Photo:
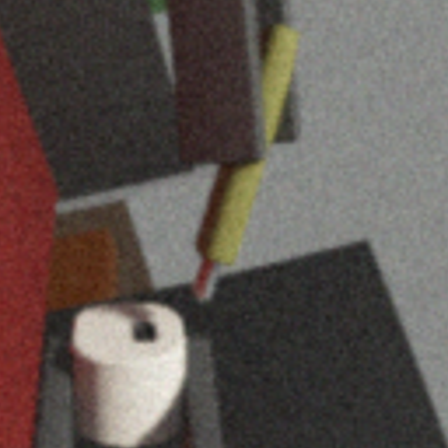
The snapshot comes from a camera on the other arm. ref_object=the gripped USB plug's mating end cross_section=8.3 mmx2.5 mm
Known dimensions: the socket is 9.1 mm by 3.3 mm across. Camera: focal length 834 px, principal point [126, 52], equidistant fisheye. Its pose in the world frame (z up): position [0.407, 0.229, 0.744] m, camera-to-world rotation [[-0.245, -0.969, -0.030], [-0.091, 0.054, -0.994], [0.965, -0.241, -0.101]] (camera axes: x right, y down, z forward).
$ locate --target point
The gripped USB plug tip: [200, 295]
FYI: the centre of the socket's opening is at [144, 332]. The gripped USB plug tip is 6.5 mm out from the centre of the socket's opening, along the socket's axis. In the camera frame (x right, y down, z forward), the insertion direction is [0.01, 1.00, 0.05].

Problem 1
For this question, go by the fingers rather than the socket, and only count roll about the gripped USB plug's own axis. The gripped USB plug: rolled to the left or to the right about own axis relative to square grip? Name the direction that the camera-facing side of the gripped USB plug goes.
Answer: Right
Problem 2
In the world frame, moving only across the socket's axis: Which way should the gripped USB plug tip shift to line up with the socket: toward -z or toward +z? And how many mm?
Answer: 9 mm -z
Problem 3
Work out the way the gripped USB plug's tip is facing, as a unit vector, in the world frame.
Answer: [-0.85, 0.18, -0.50]
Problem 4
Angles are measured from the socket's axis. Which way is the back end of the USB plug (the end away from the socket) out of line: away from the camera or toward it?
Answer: Away from the camera
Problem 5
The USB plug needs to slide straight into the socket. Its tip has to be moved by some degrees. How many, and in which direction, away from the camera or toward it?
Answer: 10.0 degrees, away from the camera.
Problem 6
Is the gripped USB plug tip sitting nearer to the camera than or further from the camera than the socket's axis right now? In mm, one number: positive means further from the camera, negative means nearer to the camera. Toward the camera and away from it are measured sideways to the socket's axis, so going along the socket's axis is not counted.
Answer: +1
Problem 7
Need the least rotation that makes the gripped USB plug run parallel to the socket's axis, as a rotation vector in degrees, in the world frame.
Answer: [-2, 17, 10]
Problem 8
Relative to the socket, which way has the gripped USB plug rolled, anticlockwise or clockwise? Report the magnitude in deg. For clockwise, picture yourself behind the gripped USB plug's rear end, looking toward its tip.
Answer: Can't tell exactly from this view: somewhere between 14.0 deg clockwise and 20.0 deg anticlockwise. I'd look again from closer, or from another side.
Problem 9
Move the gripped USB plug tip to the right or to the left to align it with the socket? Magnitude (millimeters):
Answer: 10 mm left
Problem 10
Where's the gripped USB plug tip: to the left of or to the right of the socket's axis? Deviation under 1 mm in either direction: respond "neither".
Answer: Right
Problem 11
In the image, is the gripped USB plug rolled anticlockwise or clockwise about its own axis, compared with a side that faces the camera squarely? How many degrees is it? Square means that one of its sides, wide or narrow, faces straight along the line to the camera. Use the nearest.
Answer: Hard to tell from this view: somewhere between 4.0 deg clockwise and 31.0 deg anticlockwise. I'd look again from closer, or from another side.
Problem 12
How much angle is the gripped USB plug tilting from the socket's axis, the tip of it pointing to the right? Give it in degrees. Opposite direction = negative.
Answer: -17.2
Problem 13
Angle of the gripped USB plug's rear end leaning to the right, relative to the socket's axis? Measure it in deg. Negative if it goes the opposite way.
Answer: +17.2
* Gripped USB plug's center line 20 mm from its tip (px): [234, 186]
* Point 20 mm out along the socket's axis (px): [143, 223]
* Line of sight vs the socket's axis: 67.7 deg
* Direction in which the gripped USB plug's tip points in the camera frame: [-0.29, 0.95, -0.10]
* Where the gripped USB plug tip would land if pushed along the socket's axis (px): [200, 329]
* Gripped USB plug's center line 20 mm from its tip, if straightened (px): [200, 183]
